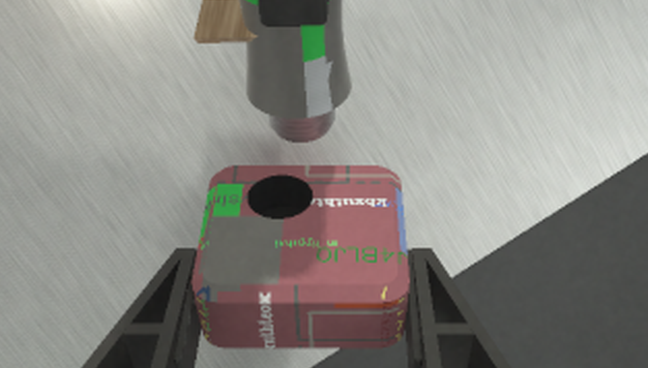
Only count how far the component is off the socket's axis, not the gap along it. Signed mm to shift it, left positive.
5.3 mm

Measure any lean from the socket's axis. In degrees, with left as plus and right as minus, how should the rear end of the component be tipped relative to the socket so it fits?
-2°

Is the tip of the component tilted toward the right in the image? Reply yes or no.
yes

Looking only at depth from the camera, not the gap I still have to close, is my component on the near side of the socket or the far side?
It's on the far side.

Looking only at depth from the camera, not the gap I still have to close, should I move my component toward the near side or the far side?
Toward the near side.
